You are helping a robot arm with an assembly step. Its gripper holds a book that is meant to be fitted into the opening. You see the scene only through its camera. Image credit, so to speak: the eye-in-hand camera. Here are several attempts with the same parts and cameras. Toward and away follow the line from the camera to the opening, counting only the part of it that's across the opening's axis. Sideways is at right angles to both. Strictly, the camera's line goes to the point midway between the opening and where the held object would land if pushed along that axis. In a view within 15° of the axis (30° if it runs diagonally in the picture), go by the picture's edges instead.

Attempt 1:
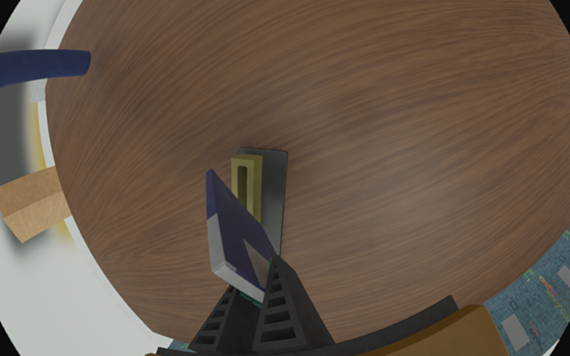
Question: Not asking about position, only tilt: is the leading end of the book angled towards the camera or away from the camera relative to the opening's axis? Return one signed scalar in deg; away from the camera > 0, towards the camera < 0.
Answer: 22.5

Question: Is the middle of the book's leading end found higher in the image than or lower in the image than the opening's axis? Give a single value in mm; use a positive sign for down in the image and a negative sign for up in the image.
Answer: -6.5

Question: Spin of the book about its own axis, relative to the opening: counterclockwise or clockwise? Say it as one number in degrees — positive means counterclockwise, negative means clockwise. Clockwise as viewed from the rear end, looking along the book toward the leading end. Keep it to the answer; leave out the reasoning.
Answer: 35.9

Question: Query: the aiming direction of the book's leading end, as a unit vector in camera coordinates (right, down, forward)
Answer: [-0.37, -0.32, 0.87]

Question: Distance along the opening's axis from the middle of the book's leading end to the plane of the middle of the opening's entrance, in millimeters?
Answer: 17.7 mm

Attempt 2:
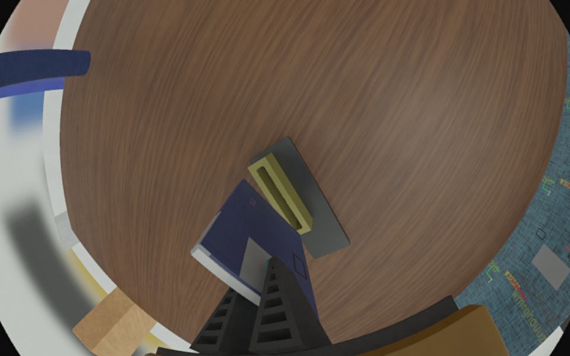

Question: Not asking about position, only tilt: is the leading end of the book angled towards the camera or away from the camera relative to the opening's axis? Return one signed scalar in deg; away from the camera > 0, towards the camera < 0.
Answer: 10.6

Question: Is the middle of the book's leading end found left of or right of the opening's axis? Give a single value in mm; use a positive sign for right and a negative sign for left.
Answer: -3.0

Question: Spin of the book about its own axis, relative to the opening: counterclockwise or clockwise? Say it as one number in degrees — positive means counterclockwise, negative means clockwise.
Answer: 10.2

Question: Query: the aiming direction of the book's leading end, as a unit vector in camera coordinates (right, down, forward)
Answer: [-0.04, -0.22, 0.97]

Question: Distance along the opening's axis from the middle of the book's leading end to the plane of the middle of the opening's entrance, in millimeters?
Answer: 26.4 mm

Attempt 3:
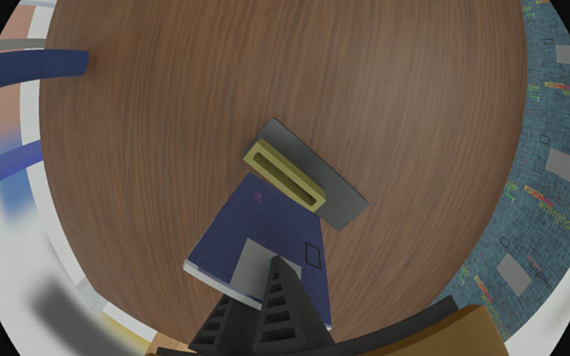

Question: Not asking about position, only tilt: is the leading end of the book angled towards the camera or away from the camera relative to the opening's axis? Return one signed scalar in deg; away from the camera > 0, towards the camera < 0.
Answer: 0.0

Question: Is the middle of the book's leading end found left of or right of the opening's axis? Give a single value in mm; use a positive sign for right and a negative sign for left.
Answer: 1.9

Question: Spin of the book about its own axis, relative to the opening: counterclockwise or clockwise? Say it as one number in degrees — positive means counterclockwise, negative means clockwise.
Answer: 6.4

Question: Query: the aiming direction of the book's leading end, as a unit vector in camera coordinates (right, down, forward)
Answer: [0.08, -0.35, 0.93]

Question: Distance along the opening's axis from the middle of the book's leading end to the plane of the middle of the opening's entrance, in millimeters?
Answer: Unclear at this size: probably 13 to 34 mm. A closer look would settle it.

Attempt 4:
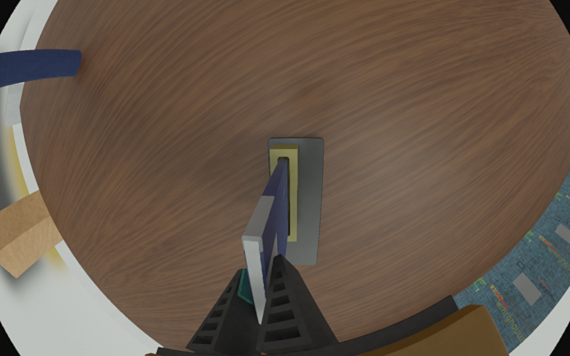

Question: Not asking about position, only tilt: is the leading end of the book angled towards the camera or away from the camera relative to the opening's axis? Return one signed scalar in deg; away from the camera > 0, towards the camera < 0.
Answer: 0.1

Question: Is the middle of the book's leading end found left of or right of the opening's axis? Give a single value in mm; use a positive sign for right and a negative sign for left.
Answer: -0.3

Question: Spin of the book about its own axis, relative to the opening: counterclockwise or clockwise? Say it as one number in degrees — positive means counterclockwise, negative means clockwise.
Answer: 0.0

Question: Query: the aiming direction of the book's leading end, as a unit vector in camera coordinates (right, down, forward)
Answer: [0.08, -0.32, 0.95]

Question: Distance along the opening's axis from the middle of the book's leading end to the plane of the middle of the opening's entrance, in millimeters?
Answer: 0.2 mm

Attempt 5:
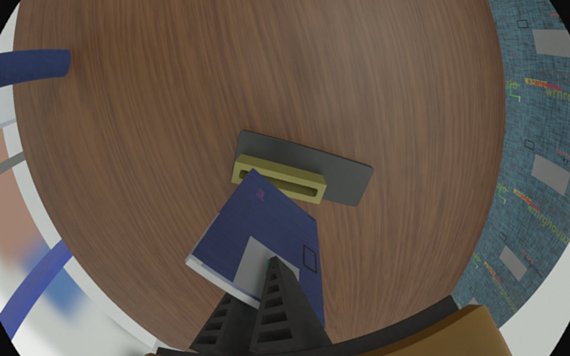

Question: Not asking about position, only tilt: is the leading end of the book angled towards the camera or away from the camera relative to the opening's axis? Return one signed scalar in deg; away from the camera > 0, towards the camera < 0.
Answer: 3.1

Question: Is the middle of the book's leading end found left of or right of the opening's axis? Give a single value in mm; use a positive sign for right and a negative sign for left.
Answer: 5.5

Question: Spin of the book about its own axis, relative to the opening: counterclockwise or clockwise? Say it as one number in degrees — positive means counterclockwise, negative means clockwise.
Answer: -25.6

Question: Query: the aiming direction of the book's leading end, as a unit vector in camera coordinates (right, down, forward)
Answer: [0.08, -0.35, 0.93]

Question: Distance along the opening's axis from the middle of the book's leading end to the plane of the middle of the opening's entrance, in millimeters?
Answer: 19.8 mm

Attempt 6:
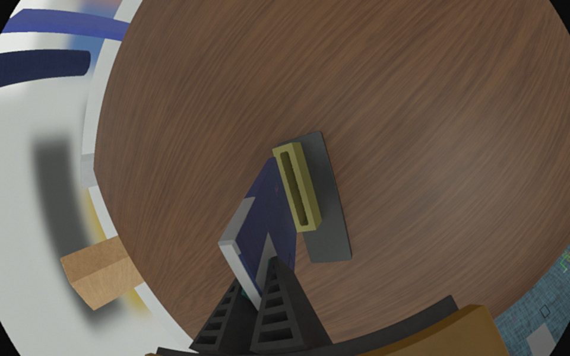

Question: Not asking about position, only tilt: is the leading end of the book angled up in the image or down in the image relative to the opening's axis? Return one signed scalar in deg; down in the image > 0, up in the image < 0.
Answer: -9.1

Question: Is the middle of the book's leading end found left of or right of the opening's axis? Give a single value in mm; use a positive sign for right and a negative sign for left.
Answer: 0.1

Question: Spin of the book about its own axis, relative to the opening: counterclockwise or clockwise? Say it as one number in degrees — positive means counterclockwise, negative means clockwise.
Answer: -5.3

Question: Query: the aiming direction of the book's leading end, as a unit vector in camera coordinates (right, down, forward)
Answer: [0.08, -0.35, 0.93]

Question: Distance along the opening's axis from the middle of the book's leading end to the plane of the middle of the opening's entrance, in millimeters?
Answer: 26.5 mm

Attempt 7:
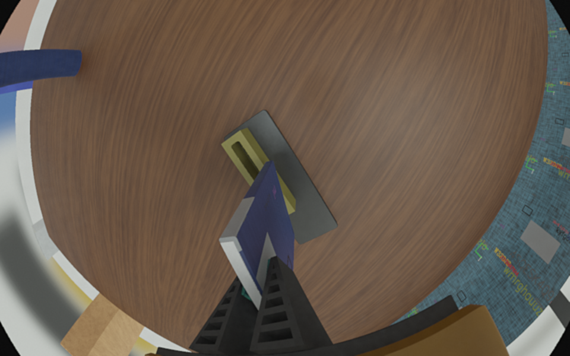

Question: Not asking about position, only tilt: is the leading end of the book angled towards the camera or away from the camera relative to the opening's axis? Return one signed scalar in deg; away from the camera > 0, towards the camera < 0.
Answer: 1.6

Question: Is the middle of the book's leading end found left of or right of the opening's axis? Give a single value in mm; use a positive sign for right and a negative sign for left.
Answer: 26.1

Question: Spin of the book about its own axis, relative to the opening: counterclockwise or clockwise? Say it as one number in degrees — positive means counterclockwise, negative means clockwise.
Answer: -17.6

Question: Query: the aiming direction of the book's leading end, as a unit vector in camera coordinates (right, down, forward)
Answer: [0.06, -0.31, 0.95]

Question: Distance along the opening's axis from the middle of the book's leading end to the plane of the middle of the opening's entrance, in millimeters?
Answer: 9.6 mm

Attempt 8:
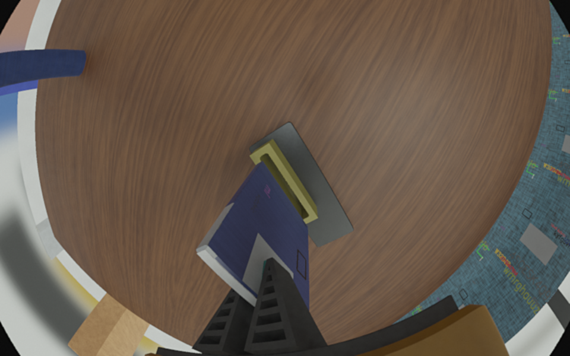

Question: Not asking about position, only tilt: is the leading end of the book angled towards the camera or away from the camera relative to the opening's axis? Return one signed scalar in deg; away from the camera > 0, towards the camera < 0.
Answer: 0.0

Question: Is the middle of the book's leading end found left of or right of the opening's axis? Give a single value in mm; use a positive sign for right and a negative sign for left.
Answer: 0.0

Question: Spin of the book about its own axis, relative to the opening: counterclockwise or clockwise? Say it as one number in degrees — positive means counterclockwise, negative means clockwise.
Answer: 0.0

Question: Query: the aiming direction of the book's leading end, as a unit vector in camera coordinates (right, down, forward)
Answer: [0.08, -0.35, 0.93]

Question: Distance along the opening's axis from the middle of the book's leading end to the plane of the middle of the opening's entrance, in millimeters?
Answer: 19.5 mm
